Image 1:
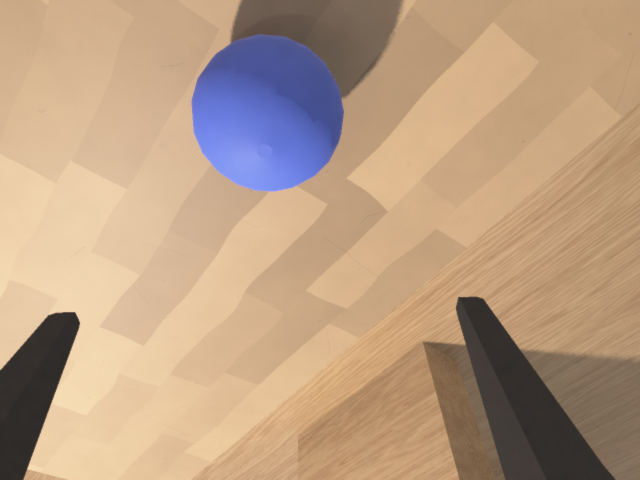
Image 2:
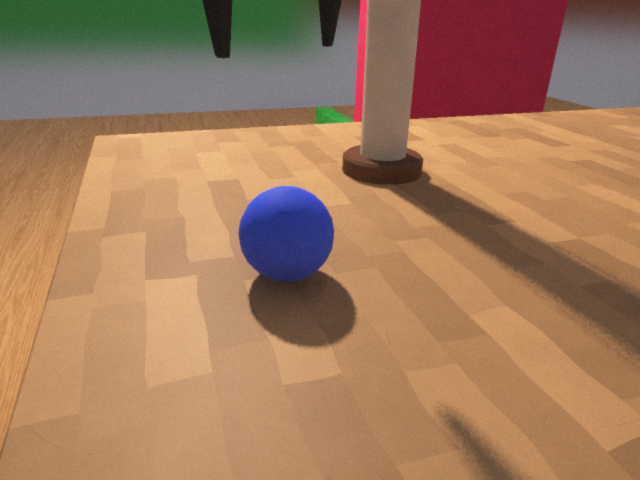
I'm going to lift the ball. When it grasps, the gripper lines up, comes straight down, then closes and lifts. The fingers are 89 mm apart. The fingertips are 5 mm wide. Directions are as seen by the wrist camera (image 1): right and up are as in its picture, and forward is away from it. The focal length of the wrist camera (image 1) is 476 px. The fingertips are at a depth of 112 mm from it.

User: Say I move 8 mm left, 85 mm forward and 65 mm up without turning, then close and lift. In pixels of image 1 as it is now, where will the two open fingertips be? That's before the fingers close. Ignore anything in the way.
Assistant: (162, 125) and (378, 119)

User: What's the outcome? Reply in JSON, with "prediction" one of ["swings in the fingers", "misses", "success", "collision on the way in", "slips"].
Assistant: {"prediction": "success"}
